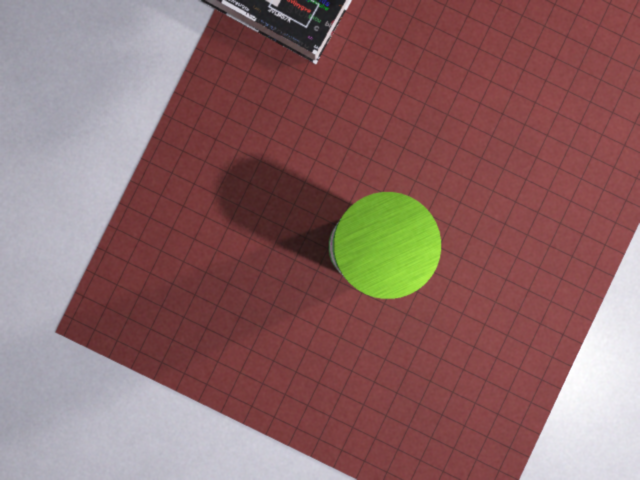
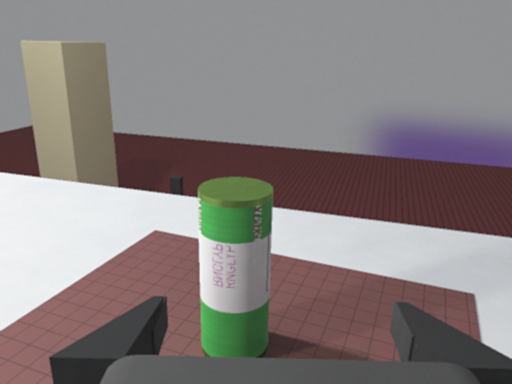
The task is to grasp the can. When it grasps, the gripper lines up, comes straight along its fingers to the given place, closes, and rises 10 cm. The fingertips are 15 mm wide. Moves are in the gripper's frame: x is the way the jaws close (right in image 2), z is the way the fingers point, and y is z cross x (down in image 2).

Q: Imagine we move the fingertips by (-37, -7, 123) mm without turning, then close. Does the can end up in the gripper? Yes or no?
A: No

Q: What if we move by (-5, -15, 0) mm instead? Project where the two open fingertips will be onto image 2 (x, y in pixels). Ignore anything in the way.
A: (152, 278) and (383, 284)

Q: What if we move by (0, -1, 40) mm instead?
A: (184, 262) and (368, 266)

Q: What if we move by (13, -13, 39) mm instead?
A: (208, 241) and (398, 246)

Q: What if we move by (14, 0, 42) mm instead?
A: (213, 262) and (396, 267)

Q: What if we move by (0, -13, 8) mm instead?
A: (170, 273) and (390, 279)

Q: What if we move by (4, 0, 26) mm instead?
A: (187, 278) and (384, 283)

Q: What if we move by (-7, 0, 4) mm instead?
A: (151, 305) and (371, 311)
